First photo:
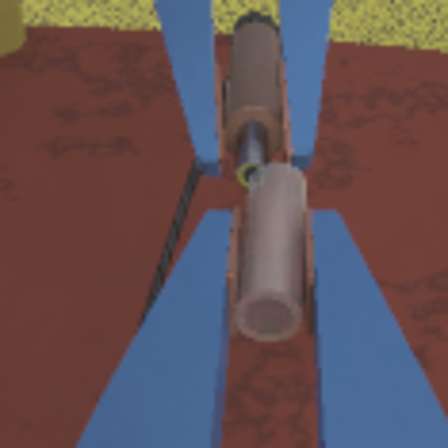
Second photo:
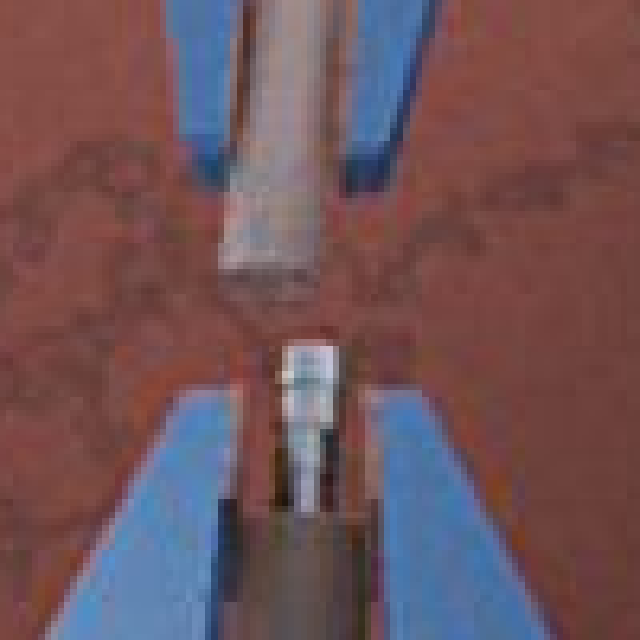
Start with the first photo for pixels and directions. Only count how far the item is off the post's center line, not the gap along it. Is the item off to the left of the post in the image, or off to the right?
It's off to the right.
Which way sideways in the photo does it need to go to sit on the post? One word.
left
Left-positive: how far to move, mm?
6.0 mm
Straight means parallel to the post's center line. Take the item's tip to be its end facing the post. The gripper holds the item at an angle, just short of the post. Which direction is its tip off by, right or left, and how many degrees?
Right, 3 degrees
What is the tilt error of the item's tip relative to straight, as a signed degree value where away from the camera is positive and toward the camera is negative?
-5°
